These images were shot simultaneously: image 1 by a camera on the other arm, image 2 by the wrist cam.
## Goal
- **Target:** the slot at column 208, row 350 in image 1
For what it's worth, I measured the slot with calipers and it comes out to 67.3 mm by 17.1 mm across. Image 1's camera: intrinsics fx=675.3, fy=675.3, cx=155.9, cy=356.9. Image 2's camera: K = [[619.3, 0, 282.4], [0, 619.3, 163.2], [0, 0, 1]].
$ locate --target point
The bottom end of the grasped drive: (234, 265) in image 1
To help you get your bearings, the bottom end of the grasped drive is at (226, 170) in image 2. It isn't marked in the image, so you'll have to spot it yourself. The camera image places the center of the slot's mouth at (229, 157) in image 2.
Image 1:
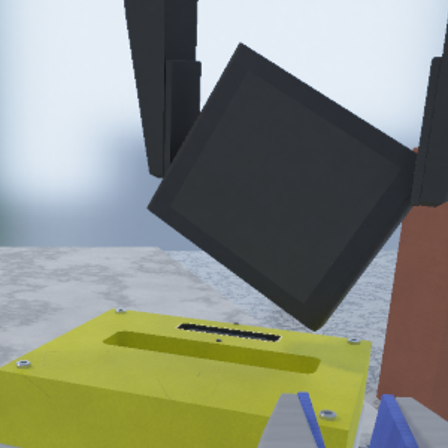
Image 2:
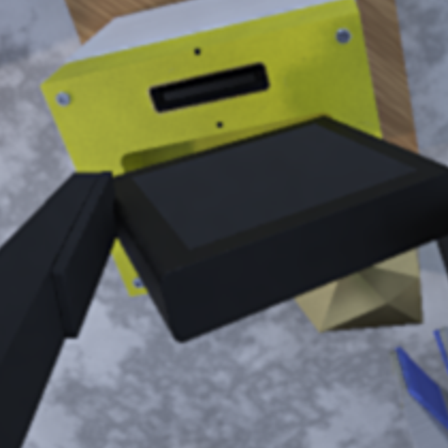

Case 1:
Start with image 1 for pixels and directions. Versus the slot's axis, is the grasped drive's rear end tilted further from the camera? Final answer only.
no
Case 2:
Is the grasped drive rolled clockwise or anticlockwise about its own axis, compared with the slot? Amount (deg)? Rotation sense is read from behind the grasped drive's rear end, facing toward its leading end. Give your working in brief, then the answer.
Across its leading end, its midline runs from (154, 207) to (319, 328)
Matched to the slot, that would run from (149, 207) to (321, 326)
So it's rolled about 6° clockwise
Final answer: clockwise, 6°
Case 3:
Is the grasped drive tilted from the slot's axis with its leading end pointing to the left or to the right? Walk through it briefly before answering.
Leading end at (234, 265)
50 mm back along its center line: (330, 117)
If it were straight, that would be at (246, 91)
The difference has a component of 84.9 px to the right
At about 3.6 px/mm, that's 84.9 / 3.6 = 23.6 mm
Its rear end leans asin(23.6 / 50) = 28° that way, so its leading end points to the left
Final answer: left
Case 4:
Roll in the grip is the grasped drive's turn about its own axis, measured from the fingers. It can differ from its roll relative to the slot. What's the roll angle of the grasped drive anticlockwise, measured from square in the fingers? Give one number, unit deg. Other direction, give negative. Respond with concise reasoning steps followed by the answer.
Across its leading end, its midline runs from (154, 207) to (319, 328)
Square in the fingers, that would run from (163, 208) to (313, 331)
So it's rolled about 10° anticlockwise
Final answer: 10
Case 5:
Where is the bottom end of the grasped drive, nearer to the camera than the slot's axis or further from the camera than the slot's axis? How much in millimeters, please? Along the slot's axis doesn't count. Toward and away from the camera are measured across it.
further, 6.7 mm
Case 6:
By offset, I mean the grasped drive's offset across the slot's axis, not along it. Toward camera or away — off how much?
6.7 mm away from the camera.
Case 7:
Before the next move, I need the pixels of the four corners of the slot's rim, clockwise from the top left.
(98, 343), (120, 330), (322, 358), (314, 375)
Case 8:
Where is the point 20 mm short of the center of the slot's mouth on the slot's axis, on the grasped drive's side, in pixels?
(212, 287)
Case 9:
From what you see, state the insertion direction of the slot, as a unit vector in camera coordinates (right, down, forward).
[-0.03, 0.95, 0.31]
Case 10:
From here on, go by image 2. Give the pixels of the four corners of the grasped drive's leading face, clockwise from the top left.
(97, 180), (328, 113), (334, 161), (111, 233)
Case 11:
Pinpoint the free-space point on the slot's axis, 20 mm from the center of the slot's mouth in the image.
(222, 188)
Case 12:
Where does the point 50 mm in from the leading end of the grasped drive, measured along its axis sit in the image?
(319, 242)
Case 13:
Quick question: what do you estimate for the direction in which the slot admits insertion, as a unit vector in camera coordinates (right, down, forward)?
[0.03, -0.44, 0.90]
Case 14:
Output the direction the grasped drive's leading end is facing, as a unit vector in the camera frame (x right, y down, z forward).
[-0.44, -0.27, 0.85]
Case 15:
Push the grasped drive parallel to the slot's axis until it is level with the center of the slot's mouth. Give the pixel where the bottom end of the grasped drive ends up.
(235, 131)
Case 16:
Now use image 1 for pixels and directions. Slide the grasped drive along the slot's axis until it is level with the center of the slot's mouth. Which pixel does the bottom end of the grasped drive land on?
(228, 345)
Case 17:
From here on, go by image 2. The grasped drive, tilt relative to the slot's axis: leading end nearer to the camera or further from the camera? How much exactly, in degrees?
further, 15°
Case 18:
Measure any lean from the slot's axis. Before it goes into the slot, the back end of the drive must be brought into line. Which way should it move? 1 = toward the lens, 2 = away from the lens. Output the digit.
2
